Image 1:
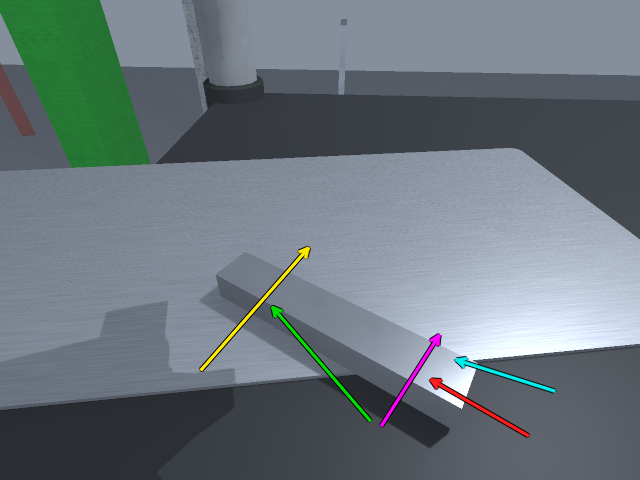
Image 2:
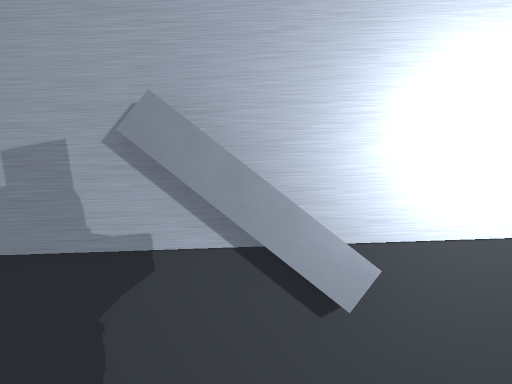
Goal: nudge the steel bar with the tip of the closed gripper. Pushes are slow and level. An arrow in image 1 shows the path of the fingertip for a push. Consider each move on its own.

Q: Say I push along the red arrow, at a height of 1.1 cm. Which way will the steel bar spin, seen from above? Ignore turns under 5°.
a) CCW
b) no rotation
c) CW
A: b

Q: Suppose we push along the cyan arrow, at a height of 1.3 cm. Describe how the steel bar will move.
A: It slides along with almost no turn.

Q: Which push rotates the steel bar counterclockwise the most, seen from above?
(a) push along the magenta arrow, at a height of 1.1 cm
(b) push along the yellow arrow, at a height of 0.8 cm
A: (a)
